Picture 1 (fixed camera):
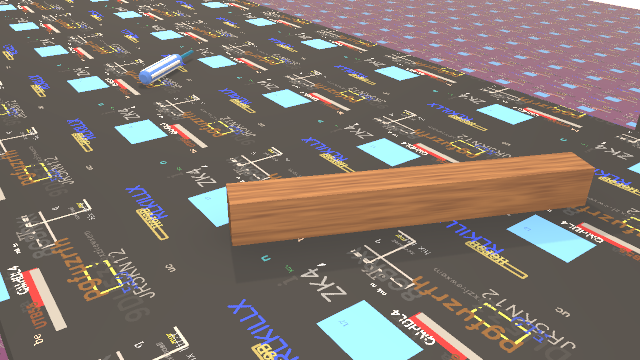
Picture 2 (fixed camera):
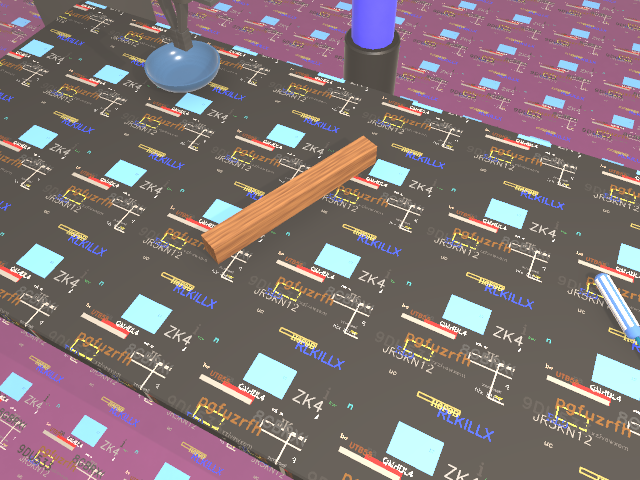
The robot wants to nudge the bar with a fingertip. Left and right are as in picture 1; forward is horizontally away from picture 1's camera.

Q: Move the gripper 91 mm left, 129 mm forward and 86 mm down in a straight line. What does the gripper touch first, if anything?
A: Nothing
